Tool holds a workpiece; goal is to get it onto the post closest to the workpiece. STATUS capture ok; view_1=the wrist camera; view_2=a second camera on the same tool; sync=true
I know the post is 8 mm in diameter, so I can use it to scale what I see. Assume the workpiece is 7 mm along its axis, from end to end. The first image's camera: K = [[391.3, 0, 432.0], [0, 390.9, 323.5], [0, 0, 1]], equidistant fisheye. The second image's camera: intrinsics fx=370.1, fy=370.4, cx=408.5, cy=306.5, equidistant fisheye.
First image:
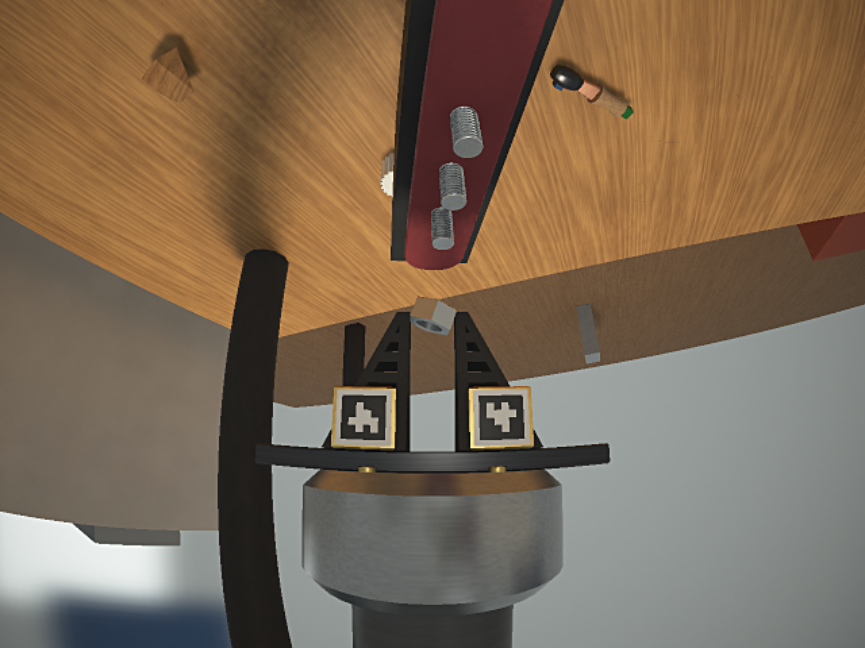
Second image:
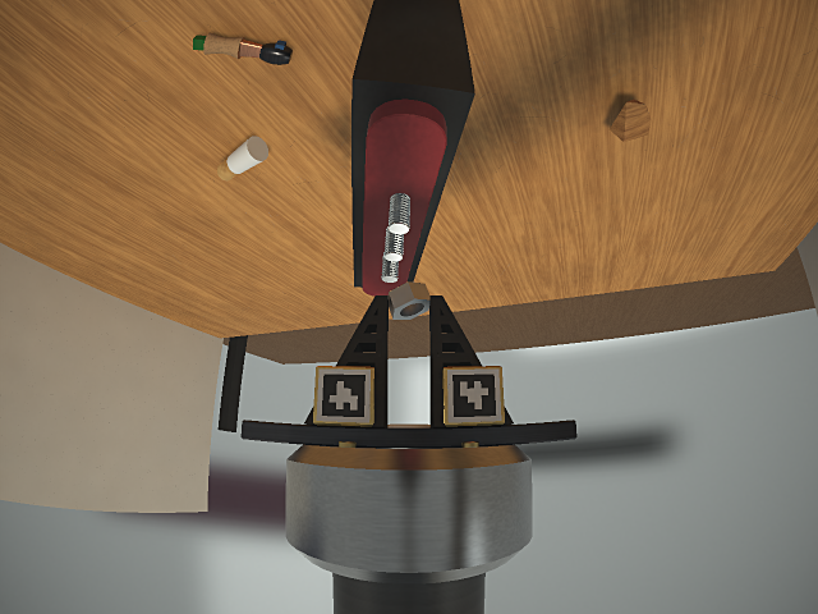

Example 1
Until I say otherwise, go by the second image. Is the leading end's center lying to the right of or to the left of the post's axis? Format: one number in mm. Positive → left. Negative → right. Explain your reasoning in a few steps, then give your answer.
Leading end at (405, 292), post at (398, 229)
Gap along the axis ≈ 24.5 mm
Pushed straight on, it lands at (408, 231)
Its miss has a component of 9.5 px right
Scale that way ≈ 2.74 px/mm
Offset = 9.5 / 2.74 = 3.5 mm
Answer: -3.5

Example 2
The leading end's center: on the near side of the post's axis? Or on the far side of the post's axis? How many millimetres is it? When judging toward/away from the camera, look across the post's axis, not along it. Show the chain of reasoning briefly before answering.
The second image: leading end at (405, 292), post at (398, 229)
The first image: leading end at (435, 306), post at (443, 244)
Let g be the gap along the axis, d the offset away from the second image's camera, and s the offset to the right in the second image
s ≈ 3.5 mm
In the second image it looks 21.3 mm out along the axis: 0.84 g + 0.53 d - 0.01 s = 21.3
In the first image it looks 19.4 mm out along the axis: 0.83 g - 0.56 d - 0.05 s = 19.4
Solving: g = 24.5 mm, d = 1.4 mm
Answer: Far side, 1.4 mm

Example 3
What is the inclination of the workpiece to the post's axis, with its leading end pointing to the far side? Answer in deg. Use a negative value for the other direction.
+7

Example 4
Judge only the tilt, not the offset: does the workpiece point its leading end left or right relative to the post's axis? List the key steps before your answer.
Leading end at (405, 292)
10 mm back along its center line: (415, 318)
If it were straight, that would be at (404, 320)
The difference has a component of 10.5 px right
At about 3.05 px/mm, that's 10.5 / 3.05 = 3.4 mm
Its tail end leans asin(3.4 / 10) = 20° that way, so its leading end points left
Answer: Left
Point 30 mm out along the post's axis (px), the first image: (447, 323)
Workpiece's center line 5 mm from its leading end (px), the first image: (430, 320)
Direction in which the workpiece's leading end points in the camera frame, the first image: [0.32, -0.91, 0.27]
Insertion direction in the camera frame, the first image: [-0.03, -0.92, 0.39]
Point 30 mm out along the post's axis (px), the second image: (394, 306)
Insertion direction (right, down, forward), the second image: [0.03, -0.94, 0.35]
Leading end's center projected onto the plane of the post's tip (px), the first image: (433, 242)

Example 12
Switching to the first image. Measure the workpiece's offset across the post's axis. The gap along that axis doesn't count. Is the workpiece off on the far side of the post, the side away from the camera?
No

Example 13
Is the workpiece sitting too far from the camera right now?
No
